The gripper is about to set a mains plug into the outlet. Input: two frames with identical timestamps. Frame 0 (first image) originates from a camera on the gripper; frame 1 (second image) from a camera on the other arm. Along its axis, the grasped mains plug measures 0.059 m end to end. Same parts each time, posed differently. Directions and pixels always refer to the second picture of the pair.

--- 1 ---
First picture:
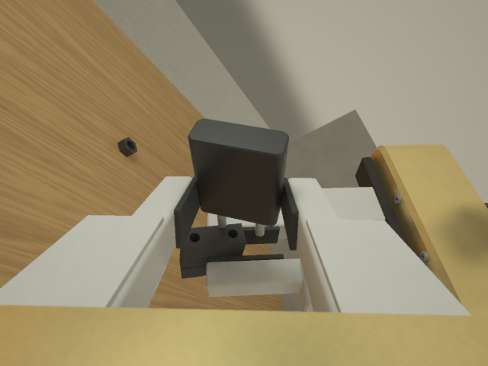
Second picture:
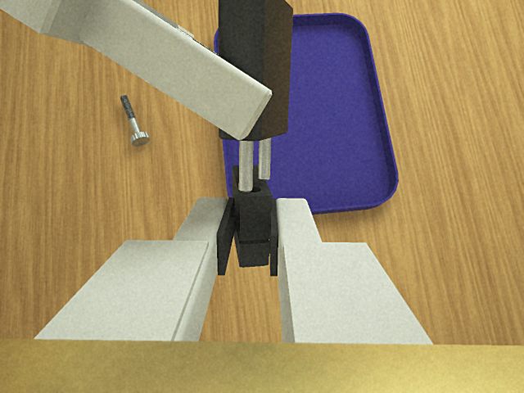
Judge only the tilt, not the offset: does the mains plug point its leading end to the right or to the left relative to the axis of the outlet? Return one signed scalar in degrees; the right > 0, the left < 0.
0

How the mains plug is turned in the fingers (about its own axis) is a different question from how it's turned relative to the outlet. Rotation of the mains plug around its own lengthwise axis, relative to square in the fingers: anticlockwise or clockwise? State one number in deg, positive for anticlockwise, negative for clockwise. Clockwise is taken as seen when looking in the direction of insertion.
-14

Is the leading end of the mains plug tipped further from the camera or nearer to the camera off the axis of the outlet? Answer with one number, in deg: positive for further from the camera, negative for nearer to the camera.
-10
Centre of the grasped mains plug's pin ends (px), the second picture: [255, 184]
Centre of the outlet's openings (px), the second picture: [250, 179]
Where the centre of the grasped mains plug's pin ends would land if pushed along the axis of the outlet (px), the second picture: [255, 193]

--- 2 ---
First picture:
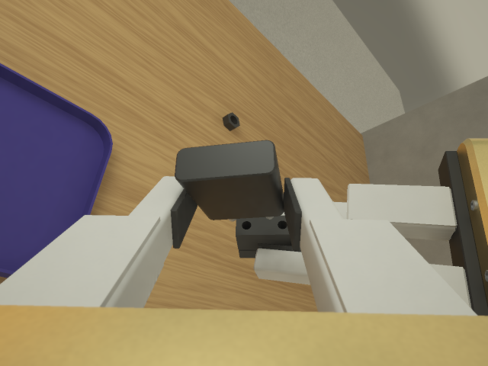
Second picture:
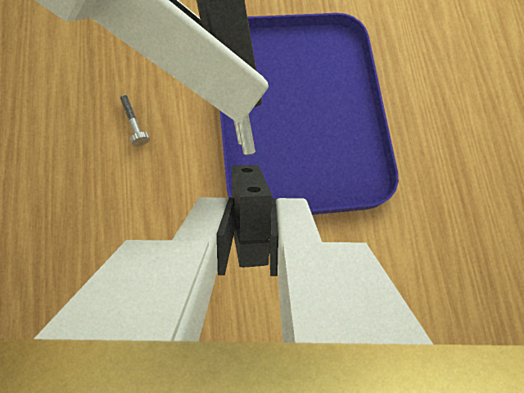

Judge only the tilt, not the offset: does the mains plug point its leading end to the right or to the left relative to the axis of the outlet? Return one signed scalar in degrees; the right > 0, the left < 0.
12

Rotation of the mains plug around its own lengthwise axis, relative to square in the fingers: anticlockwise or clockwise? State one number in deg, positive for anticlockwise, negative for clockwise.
1

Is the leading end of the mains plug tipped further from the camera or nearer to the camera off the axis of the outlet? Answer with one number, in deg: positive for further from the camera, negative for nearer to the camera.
-5
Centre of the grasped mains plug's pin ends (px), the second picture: [246, 148]
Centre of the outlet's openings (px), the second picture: [250, 179]
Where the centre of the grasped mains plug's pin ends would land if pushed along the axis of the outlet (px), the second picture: [246, 172]

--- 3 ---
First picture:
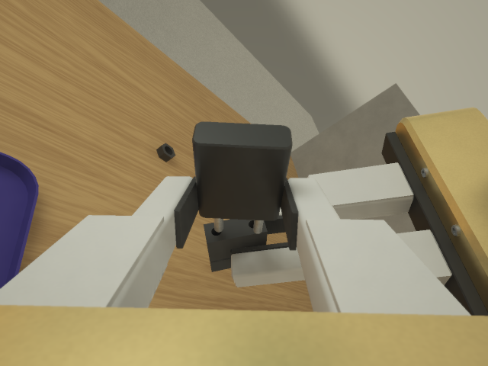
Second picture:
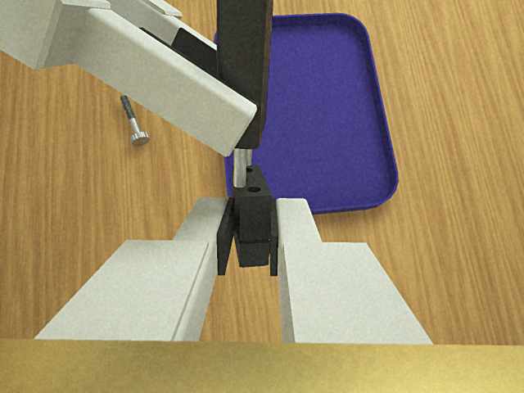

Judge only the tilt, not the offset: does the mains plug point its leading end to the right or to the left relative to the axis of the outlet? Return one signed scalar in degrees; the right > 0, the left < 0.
-1

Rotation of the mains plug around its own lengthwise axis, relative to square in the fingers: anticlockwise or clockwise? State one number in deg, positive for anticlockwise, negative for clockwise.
0

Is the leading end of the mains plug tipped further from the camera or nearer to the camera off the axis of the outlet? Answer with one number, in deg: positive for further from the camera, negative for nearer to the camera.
3
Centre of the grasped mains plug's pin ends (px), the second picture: [242, 174]
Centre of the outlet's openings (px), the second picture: [250, 179]
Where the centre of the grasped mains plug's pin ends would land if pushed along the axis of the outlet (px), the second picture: [242, 180]
